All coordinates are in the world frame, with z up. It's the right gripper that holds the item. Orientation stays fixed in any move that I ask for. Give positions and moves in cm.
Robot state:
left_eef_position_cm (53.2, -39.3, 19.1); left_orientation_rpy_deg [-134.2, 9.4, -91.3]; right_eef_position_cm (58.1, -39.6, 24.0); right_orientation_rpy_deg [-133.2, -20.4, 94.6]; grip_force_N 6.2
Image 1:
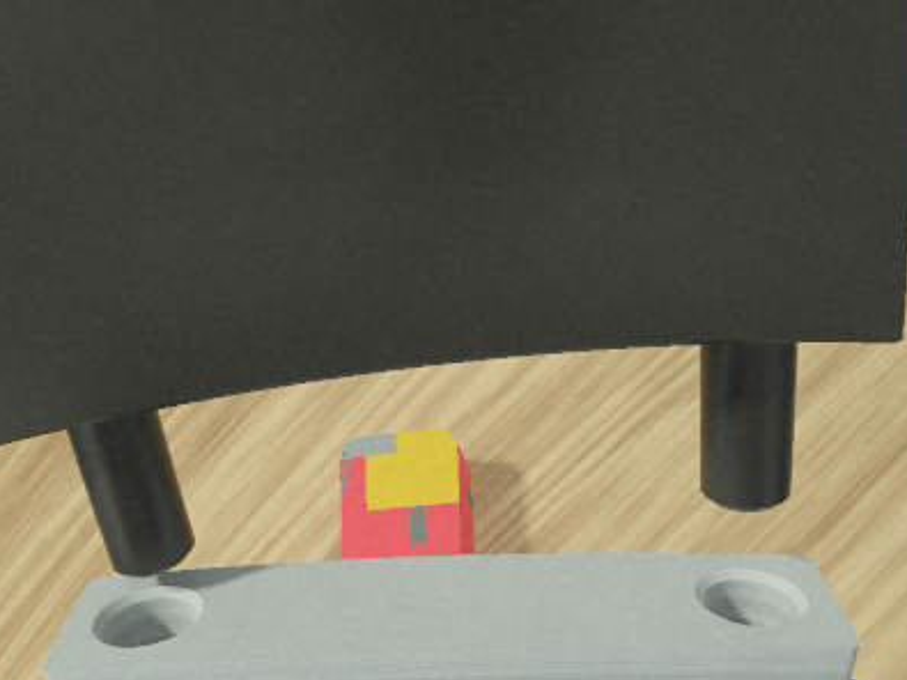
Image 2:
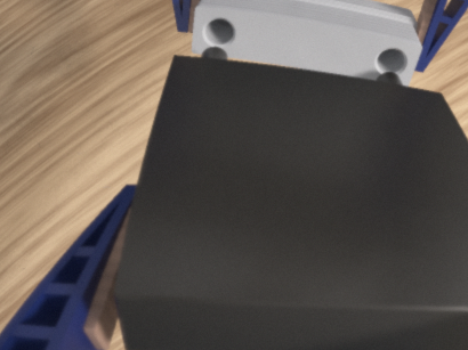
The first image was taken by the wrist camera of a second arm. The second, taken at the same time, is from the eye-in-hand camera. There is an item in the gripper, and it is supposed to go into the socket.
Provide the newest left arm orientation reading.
[-134.2, 9.4, -91.3]

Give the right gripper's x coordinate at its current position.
58.1 cm
